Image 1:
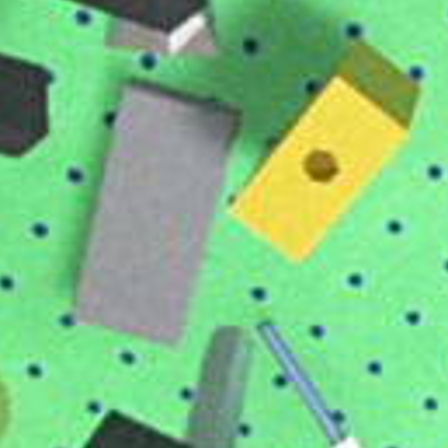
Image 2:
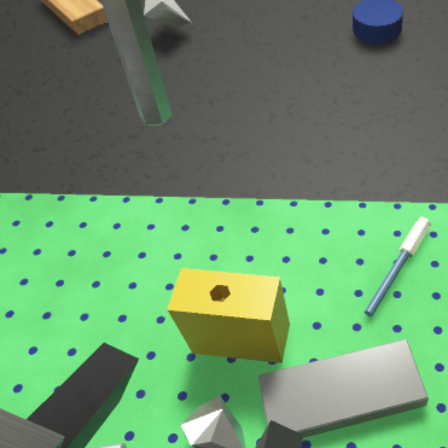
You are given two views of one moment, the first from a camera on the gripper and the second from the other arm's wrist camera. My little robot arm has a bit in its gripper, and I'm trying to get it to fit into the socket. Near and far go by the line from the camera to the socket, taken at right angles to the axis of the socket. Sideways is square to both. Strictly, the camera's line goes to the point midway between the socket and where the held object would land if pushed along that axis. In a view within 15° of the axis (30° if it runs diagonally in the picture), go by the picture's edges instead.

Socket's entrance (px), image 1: [320, 166]
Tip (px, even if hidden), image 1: [231, 343]
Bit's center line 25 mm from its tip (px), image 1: [211, 428]
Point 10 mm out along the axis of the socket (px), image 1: [313, 180]
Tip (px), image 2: [156, 118]
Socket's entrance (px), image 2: [219, 293]
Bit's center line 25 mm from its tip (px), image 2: [127, 22]
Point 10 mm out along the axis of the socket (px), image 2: [214, 279]
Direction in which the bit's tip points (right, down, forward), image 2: [0.02, 0.64, 0.77]
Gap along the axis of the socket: 88 mm
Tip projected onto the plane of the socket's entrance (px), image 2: [224, 293]
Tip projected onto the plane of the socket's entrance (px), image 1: [315, 173]

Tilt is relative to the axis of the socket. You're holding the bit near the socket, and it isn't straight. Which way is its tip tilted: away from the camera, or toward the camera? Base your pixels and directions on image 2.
toward

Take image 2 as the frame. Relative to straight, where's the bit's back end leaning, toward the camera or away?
It's leaning away from the camera.

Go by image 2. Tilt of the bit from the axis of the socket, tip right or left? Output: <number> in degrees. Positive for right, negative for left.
-4

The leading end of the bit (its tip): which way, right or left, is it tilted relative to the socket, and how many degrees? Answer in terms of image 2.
Left, 4°

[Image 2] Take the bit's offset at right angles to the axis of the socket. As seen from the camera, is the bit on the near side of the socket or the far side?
near
